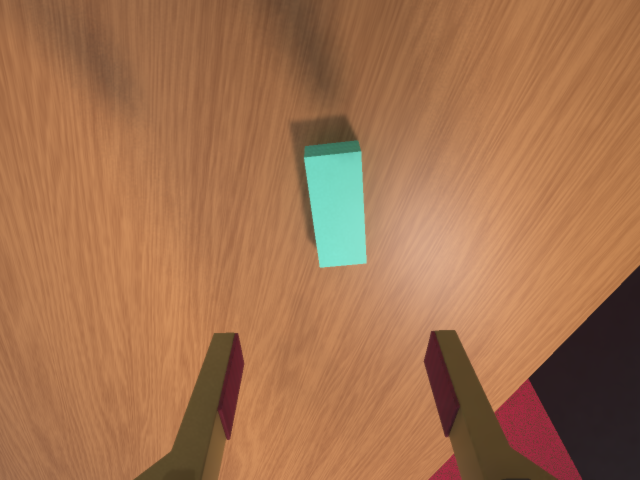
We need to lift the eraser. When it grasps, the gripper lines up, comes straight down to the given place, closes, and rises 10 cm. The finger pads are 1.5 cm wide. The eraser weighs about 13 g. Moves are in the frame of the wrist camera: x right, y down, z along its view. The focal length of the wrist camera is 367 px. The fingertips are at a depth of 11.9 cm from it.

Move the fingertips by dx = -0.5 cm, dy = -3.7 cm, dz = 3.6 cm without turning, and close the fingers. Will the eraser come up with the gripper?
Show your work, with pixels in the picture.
Open fingertips: (246, 236) and (389, 234)
Their height above the table: 2.2 cm
Way in: clear.
Between the pads: nothing. They close 1.0 cm short of it.
Answer: No
